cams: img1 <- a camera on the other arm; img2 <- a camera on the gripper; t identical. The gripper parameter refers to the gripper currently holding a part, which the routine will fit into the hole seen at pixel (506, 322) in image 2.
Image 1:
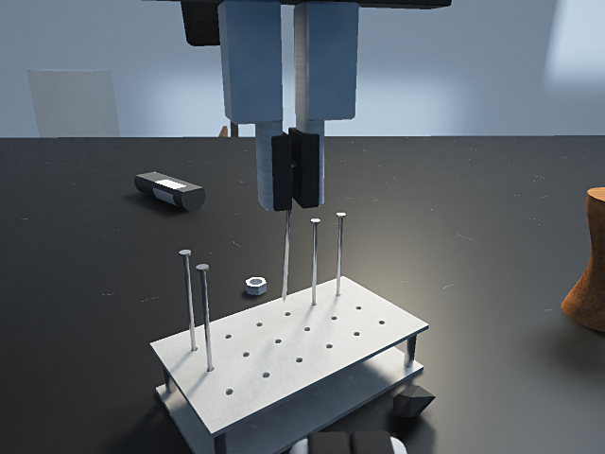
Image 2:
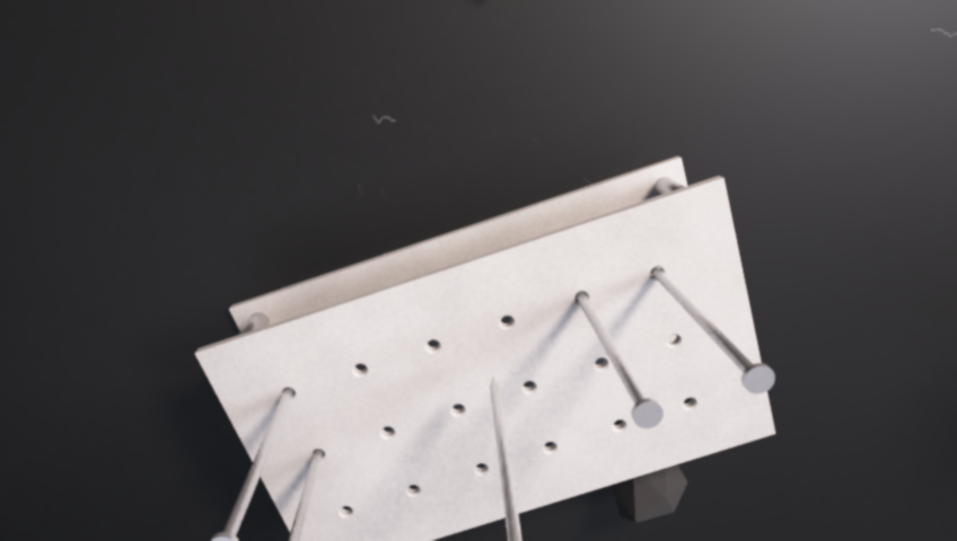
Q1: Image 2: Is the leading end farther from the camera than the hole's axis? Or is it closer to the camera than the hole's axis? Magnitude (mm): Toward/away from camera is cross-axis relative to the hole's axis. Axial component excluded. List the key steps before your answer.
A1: Image 2: leading end at [493, 377], hole at [506, 322]
Image 1: leading end at [283, 302], hole at [287, 313]
Let g be the gap along the axis, d the offset away from image 2's camera, and s the offset to the right in image 2
s ≈ -5.1 mm
In image 2 it looks 10.1 mm out along the axis: 0.41 g + 0.91 d + 0.04 s = 10.1
In image 1 it looks 5.6 mm out along the axis: 0.85 g - 0.47 d + 0.24 s = 5.6
Solving: g = 11.4 mm, d = 6.2 mm
Answer: Farther, 6.2 mm
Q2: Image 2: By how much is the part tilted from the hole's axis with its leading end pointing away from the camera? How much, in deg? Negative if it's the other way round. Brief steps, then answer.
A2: Leading end at [493, 377]
30 mm back along its center line: [508, 490]
If it were straight, that would be at [508, 466]
The difference has a component of 25.7 px farther from the camera
At about 5.17 px/mm, that's 25.7 / 5.17 = 5.0 mm
Its back end leans asin(5.0 / 30) = 10° that way, so its leading end points closer to the camera
Answer: -10
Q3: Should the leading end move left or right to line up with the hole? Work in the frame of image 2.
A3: Right
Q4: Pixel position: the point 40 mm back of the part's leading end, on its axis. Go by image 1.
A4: [287, 231]
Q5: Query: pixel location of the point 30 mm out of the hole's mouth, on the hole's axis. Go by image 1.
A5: [287, 260]
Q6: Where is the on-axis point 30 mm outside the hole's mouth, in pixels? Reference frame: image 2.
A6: [524, 391]
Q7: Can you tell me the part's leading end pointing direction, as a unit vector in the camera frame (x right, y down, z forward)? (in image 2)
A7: [-0.06, -0.48, 0.87]
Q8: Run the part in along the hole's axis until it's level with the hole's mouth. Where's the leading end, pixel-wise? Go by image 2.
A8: [489, 352]
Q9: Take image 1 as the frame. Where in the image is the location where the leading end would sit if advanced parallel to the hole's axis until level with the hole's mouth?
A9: [284, 322]
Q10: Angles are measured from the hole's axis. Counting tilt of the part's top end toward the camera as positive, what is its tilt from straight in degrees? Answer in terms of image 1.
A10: 9°
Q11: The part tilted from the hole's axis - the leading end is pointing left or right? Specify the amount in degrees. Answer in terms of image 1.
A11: Left, 3°
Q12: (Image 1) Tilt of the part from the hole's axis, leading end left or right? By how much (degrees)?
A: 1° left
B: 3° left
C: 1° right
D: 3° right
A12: B
